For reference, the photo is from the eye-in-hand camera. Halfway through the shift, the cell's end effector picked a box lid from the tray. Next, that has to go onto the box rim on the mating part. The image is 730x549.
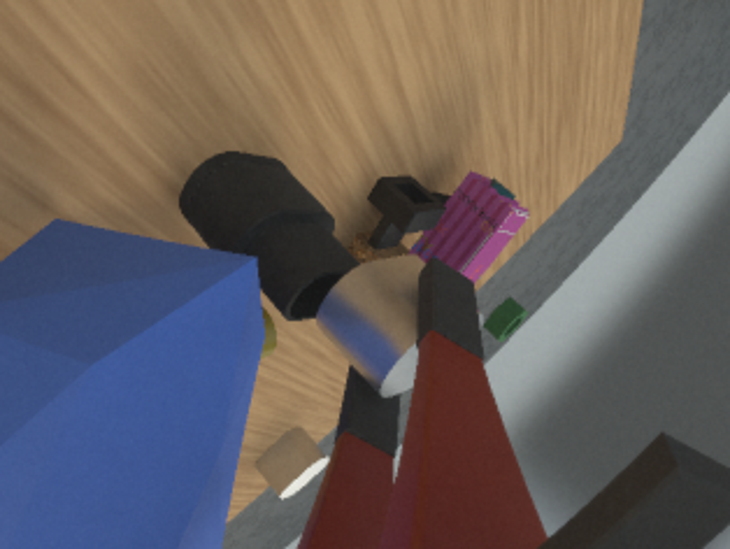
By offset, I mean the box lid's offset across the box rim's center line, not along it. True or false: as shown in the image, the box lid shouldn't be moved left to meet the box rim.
False
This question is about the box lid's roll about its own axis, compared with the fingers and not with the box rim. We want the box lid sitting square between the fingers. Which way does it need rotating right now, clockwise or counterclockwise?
It needs rotating clockwise, by 7°.
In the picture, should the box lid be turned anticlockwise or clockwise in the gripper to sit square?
clockwise
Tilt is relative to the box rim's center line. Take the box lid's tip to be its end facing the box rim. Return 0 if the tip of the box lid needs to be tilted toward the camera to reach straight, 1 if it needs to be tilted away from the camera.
0
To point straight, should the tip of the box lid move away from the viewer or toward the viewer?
toward
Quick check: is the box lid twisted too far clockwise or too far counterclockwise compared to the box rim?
counterclockwise
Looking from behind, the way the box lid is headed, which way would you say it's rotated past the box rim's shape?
Counterclockwise.
